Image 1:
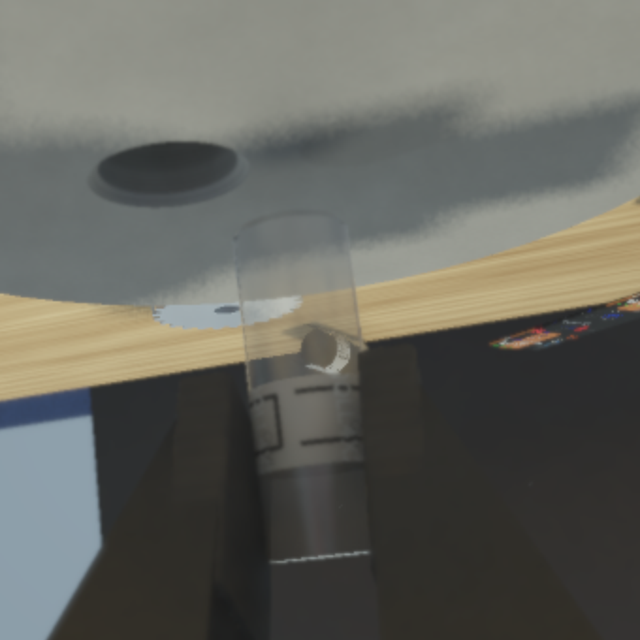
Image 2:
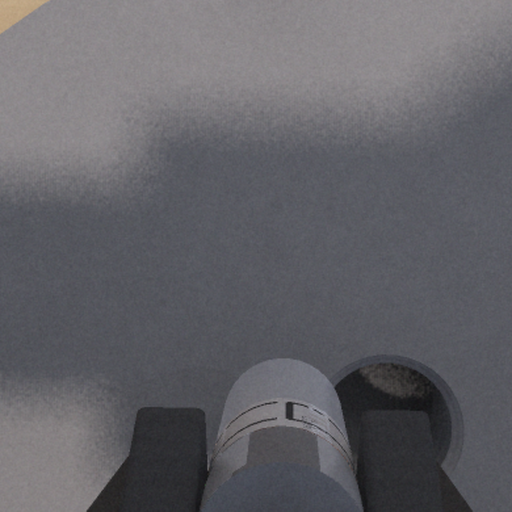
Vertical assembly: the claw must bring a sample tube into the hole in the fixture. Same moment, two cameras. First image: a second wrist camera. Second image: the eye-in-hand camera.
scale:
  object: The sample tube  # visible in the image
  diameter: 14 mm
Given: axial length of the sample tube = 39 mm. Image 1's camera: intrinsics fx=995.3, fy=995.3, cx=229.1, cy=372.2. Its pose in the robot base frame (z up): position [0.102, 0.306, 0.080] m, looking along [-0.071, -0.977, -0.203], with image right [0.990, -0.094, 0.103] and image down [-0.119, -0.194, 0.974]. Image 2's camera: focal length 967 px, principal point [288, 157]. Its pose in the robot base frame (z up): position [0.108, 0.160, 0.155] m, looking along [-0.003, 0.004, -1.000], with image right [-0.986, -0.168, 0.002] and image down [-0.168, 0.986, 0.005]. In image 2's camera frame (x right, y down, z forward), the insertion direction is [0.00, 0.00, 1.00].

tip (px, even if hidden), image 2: [282, 415]
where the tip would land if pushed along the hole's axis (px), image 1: [281, 168]
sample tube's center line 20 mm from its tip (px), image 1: [308, 389]
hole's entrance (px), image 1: [169, 176]
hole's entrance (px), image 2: [386, 432]
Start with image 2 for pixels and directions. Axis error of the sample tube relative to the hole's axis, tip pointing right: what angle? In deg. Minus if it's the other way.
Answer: 0.0
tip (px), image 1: [289, 228]
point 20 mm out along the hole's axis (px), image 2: [405, 486]
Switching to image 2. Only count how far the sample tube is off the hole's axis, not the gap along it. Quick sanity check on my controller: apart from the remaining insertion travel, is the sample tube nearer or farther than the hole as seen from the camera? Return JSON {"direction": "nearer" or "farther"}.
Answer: {"direction": "nearer"}
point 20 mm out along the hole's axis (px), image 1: [184, 334]
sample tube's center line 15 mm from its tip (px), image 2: [282, 454]
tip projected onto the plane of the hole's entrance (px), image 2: [283, 398]
